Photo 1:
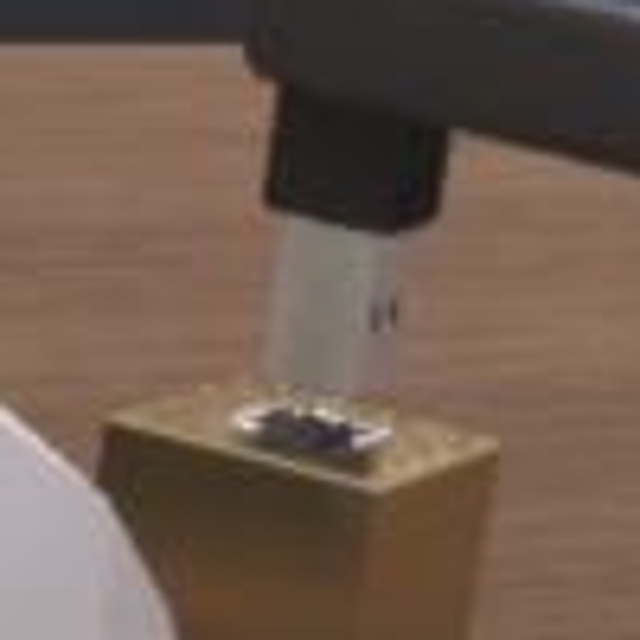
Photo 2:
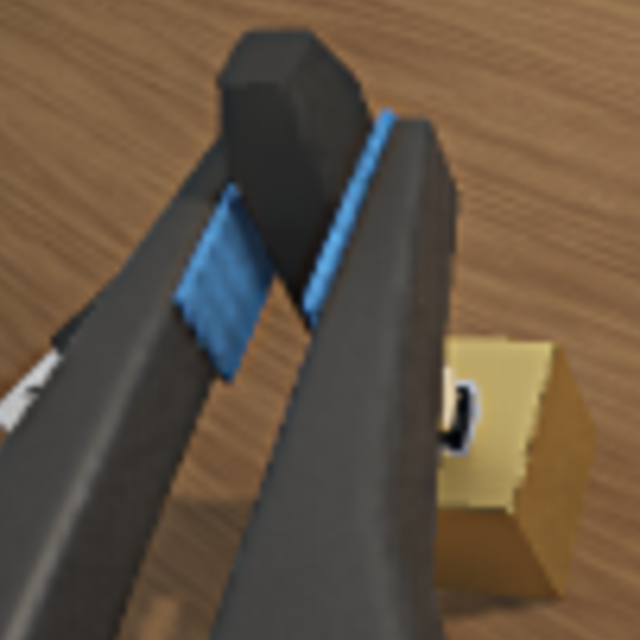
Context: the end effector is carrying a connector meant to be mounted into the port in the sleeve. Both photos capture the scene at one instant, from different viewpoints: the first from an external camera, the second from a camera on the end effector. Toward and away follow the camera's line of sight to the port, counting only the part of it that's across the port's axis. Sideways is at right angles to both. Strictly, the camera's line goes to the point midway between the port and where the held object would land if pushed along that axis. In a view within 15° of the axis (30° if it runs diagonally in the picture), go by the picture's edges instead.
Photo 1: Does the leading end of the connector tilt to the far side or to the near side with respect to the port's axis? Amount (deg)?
0.7° to the near side
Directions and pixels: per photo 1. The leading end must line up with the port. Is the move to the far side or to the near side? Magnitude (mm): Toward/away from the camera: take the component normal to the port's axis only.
0 mm
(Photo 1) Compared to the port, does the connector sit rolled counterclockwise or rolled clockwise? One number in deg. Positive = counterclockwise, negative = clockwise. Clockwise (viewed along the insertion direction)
+3.2
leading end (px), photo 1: [324, 382]
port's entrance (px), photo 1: [307, 427]
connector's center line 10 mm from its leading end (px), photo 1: [345, 242]
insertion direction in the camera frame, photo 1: [-0.17, 0.94, 0.28]
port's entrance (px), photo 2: [433, 415]
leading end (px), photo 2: [419, 400]
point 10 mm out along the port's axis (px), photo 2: [399, 350]
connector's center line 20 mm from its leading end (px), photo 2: [349, 254]
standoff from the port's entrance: 3 mm
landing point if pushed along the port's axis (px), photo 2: [430, 422]
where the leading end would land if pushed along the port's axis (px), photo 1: [317, 430]
